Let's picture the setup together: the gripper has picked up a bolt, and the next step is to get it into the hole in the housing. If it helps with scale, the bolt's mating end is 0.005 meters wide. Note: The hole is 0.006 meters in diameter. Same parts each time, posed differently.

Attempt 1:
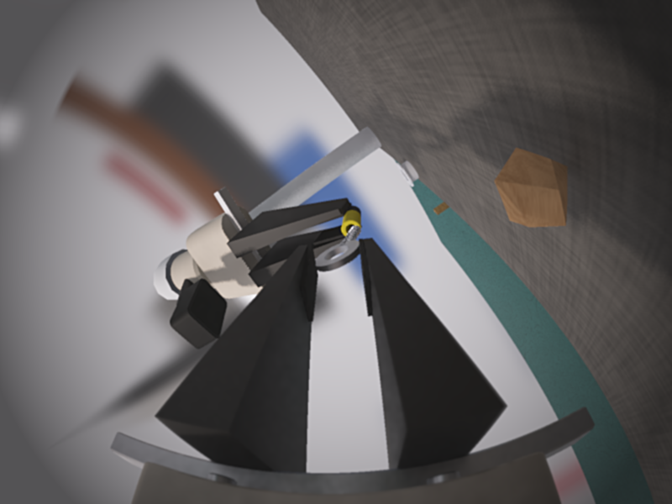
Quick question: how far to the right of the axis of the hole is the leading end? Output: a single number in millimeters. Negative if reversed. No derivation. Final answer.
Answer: 2.9
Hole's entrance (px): (351, 229)
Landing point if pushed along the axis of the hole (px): (357, 225)
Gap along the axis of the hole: 5.7 mm

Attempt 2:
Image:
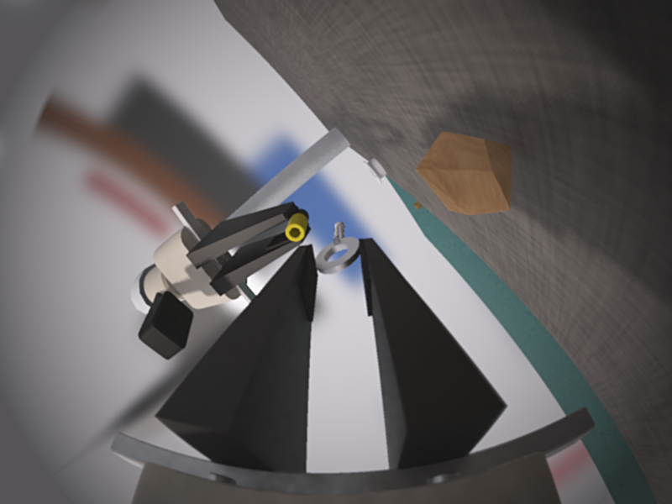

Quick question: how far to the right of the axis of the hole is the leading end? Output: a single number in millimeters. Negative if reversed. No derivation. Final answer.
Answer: 22.5
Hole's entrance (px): (295, 232)
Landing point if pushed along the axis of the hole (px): (339, 223)
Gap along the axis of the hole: 2.5 mm

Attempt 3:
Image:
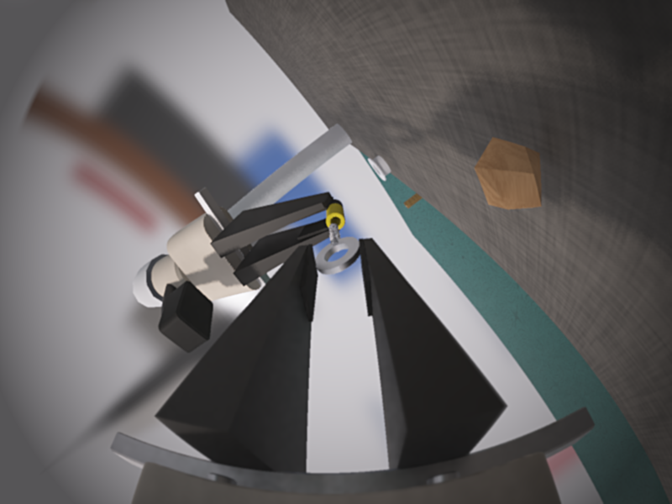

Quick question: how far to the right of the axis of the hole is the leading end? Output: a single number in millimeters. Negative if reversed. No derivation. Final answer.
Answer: -1.4
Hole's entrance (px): (335, 221)
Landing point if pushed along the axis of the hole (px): (333, 220)
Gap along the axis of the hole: 9.8 mm

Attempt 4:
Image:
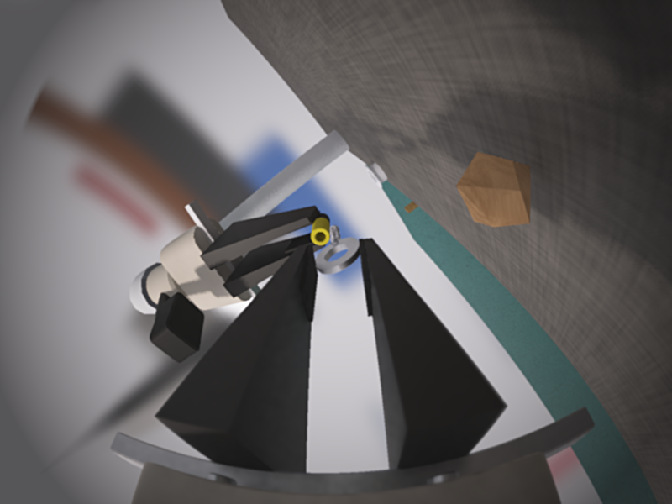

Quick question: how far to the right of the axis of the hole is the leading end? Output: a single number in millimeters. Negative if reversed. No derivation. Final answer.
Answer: 7.3
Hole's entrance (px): (320, 236)
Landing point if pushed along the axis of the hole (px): (334, 225)
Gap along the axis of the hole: 5.5 mm

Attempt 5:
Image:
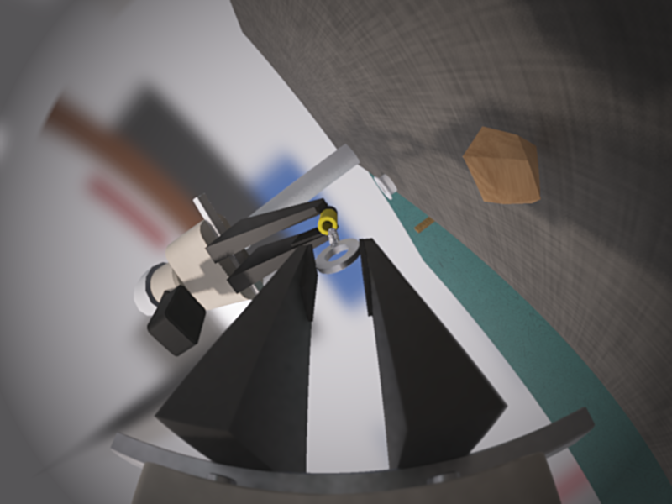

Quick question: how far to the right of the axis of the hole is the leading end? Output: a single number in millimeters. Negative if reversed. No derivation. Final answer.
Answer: 3.1
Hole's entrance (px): (327, 225)
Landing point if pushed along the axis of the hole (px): (332, 228)
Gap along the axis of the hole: 5.3 mm
